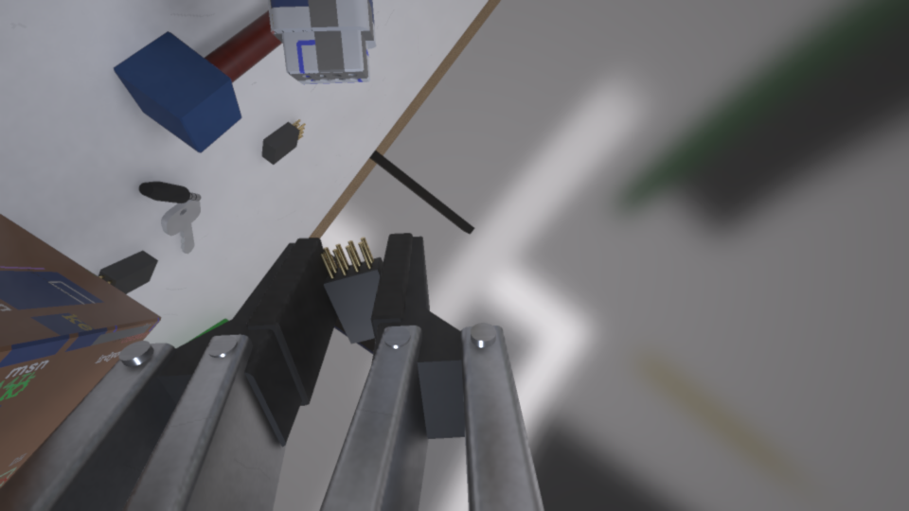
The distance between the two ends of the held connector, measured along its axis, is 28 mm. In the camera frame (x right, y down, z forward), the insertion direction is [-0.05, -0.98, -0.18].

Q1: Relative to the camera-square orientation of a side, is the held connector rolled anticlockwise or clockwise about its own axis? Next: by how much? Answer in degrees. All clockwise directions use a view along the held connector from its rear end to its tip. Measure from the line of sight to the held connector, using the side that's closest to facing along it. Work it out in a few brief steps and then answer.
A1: Across its tip, its midline runs from (321, 251) to (363, 239)
Square to the camera, that would run from (321, 253) to (363, 237)
So it's rolled about 19° anticlockwise
Answer: 19° anticlockwise
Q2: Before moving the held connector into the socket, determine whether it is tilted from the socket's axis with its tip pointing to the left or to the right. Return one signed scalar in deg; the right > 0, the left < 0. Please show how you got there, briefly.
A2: Tip at (342, 245)
20 mm back along its center line: (368, 307)
If it were straight, that would be at (349, 317)
The difference has a component of 19.9 px to the right
At about 3.7 px/mm, that's 19.9 / 3.7 = 5.4 mm
Its rear end leans asin(5.4 / 20) = 16° that way, so its tip points to the left
Answer: -16
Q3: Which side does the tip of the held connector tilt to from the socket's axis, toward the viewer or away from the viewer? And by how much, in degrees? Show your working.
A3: If it were straight, the held connector would be seen about 98° from end-on
It's seen about 107° from end-on
Its rear end leans 107 - 98 = 9° away from the viewer, so its tip points toward the viewer
Answer: 9° toward
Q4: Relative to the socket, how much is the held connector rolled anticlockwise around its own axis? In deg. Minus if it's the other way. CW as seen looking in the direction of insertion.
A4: 1
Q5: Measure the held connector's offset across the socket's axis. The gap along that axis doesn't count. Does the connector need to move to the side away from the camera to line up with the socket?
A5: No
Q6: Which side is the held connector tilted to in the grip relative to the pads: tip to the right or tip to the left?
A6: left
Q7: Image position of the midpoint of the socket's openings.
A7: (330, 78)
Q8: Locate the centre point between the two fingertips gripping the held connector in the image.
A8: (362, 274)
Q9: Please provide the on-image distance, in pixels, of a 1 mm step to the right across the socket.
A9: 4.5
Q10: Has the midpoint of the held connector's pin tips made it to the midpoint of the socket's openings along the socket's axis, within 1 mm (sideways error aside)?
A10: no
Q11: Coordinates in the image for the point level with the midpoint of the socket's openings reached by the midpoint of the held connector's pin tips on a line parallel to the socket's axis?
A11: (325, 83)
